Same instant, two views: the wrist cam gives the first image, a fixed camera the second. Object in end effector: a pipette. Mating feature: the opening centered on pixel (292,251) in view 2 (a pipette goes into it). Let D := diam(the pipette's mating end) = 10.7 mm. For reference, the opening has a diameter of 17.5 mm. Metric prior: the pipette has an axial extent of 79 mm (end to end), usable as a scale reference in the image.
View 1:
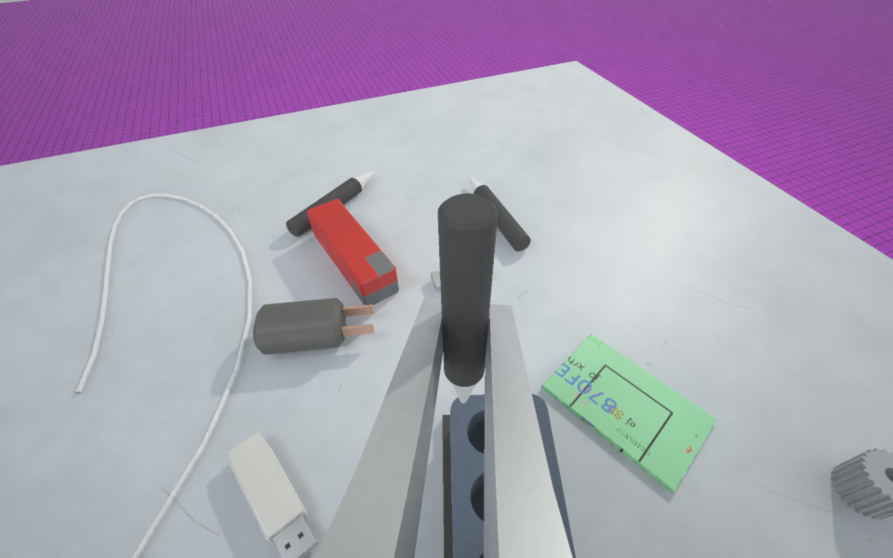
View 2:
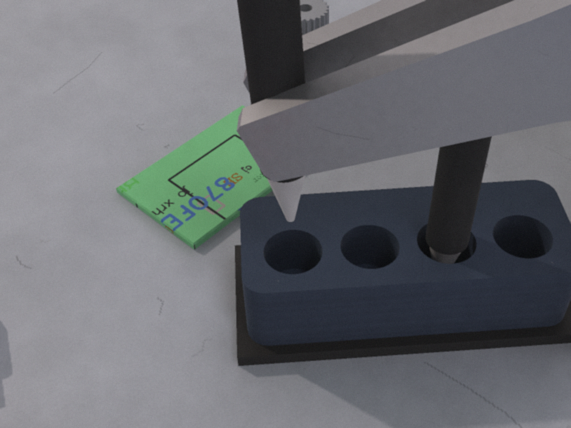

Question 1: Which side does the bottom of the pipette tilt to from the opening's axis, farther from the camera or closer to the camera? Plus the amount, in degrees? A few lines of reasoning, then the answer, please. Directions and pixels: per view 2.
If it were straight, the pipette would be seen about 44° from end-on
It's seen about 43° from end-on
Its back end leans 44 - 43 = 1° closer to the camera, so its bottom points farther from the camera
So: 1° farther

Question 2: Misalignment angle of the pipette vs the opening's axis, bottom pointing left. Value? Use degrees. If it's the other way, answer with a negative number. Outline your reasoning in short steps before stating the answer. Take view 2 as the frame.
Bottom at (290, 219)
50 mm back along its center line: (274, 59)
If it were straight, that would be at (285, 57)
The difference has a component of 10.8 px left
At about 4.69 px/mm, that's 10.8 / 4.69 = 2.3 mm
Its back end leans asin(2.3 / 50) = 3° that way, so its bottom points right
So: -3

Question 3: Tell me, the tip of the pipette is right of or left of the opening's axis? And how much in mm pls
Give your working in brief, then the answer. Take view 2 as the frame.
Bottom at (290, 219), opening at (292, 251)
Gap along the axis ≈ 25.0 mm
Pushed straight in, it lands at (292, 279)
Its miss has a component of 1.3 px left
Scale that way ≈ 3.45 px/mm
Offset = 1.3 / 3.45 = 0.4 mm
So: 0.4 mm left

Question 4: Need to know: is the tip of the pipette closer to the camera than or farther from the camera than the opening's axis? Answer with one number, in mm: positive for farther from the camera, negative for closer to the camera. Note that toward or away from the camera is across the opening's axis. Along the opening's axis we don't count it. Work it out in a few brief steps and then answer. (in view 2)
View 2: bottom at (290, 219), opening at (292, 251)
View 1: bottom at (463, 400), opening at (489, 431)
Let g be the gap along the axis, d the offset away from view 2's camera, and s the offset to the right in view 2
s ≈ -0.4 mm
In view 2 it looks 8.5 mm out along the axis: 0.66 g + 0.75 d = 8.5
In view 1 it looks -10.5 mm across the axis (right is positive): 0.98 d + 0.21 s = -10.5
Solving: g = 25.0 mm, d = -10.6 mm
So: -10.6
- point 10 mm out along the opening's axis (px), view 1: (491, 420)
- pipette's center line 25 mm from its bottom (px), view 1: (464, 358)
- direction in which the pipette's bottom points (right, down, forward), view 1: [0.01, 0.71, 0.71]
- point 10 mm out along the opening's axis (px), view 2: (292, 228)
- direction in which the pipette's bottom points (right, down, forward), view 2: [0.07, 0.68, 0.73]
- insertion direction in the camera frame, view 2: [0.03, 0.70, 0.72]
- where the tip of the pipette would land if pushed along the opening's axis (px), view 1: (461, 430)
